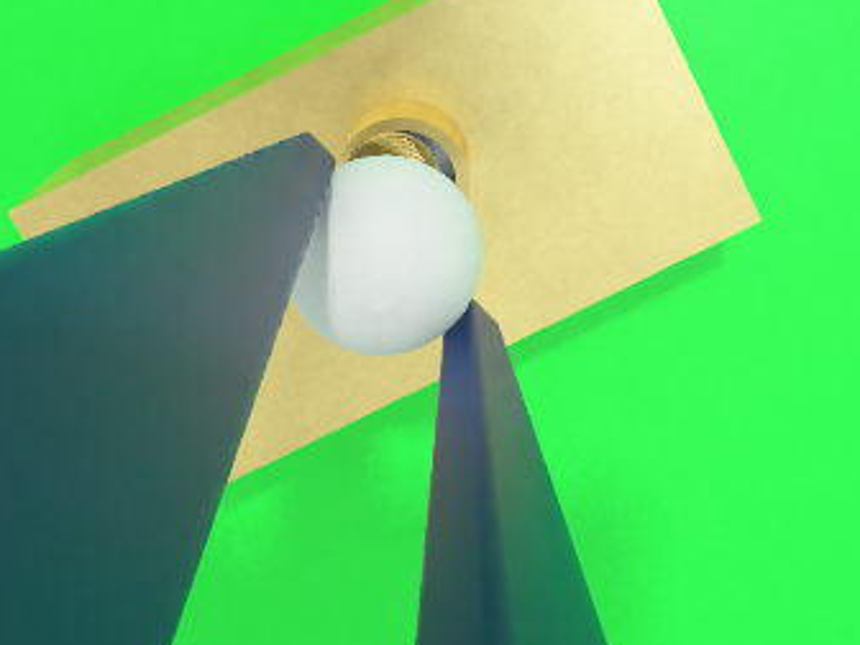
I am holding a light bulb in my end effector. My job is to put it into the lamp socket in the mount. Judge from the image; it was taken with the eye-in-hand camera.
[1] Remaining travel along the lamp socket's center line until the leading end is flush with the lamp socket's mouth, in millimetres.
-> 0.4 mm
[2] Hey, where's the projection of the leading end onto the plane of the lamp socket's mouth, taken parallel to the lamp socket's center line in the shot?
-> [393, 174]
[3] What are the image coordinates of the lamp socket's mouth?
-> [402, 182]
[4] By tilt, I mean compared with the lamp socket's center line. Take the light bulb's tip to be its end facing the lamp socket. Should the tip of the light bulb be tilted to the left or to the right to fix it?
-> The tip should be tilted to the right.
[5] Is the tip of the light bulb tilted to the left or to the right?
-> The tip is tilted to the left.
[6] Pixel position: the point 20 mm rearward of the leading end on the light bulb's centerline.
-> [386, 236]
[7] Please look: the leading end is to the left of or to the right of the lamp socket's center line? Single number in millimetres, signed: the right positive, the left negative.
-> -1.3
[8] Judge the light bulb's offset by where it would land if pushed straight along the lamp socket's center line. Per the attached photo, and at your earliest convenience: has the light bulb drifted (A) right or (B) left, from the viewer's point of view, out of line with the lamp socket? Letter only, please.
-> B
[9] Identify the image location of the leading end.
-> [393, 175]
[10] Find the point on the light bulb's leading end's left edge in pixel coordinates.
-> [347, 167]
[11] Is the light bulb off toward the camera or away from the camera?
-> toward the camera
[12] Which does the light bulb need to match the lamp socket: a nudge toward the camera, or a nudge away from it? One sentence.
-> It needs a nudge away from the camera.
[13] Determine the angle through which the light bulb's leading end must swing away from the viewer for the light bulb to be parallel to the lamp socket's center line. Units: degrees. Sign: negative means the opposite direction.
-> 1
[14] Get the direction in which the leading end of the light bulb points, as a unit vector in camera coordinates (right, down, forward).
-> [-0.09, -0.22, 0.97]
